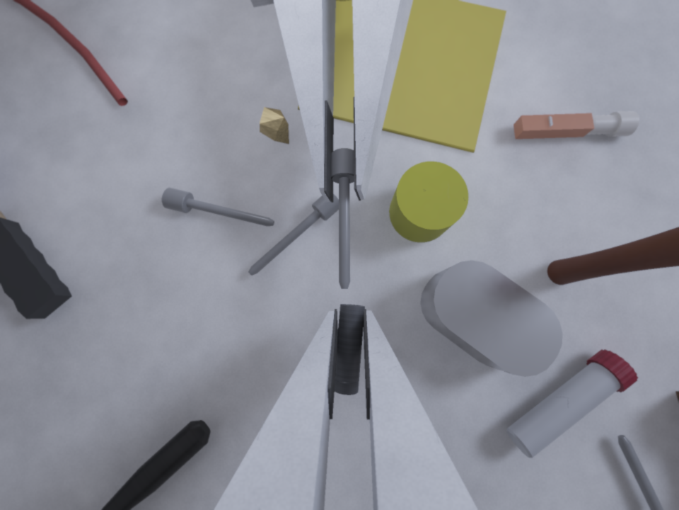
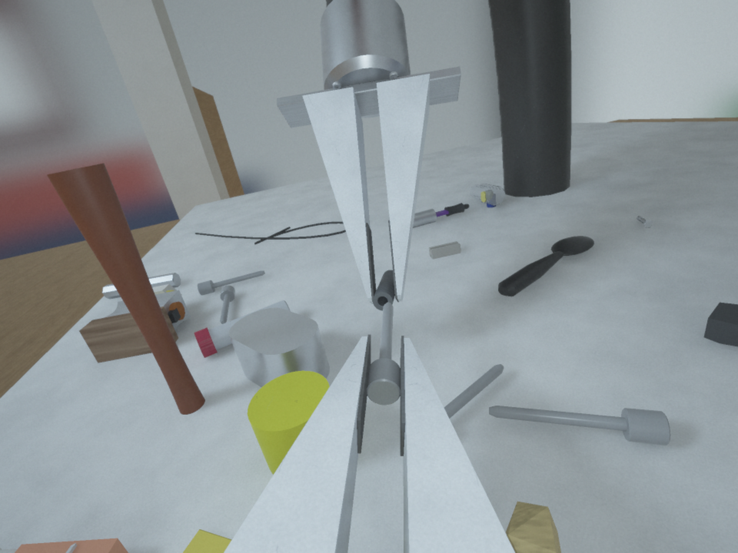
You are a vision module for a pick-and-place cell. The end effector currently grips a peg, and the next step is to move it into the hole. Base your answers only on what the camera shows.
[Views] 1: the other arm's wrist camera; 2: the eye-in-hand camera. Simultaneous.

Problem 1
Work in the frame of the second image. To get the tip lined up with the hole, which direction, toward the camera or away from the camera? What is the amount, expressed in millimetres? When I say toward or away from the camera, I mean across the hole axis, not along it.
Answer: Away, 3 mm
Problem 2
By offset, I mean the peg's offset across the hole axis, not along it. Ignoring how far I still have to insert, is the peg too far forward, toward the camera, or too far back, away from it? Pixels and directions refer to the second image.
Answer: It's too far forward.
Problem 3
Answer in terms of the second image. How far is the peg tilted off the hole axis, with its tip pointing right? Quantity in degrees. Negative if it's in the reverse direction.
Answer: -7.2
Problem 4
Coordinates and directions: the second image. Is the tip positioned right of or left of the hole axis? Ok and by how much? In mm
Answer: Right, 3 mm
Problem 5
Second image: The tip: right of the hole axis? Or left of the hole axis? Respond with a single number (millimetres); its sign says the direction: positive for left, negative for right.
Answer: -3
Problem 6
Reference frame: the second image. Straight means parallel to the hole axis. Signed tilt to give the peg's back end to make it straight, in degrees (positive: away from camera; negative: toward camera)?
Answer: -3.6°
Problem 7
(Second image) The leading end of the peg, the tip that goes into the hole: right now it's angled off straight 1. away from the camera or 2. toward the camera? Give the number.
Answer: 2
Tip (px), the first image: [344, 288]
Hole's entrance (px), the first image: [352, 305]
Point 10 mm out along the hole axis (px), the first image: [354, 282]
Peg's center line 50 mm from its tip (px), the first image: [344, 181]
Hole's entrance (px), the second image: [382, 301]
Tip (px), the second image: [388, 304]
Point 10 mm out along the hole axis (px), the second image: [379, 309]
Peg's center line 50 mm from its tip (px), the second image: [384, 368]
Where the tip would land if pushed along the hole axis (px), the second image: [390, 299]
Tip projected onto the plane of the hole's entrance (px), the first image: [343, 304]
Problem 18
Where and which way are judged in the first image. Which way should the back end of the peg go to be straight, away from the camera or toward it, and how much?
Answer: Toward the camera, 6.3 degrees.
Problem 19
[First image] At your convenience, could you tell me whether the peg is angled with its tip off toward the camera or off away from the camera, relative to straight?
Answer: Toward
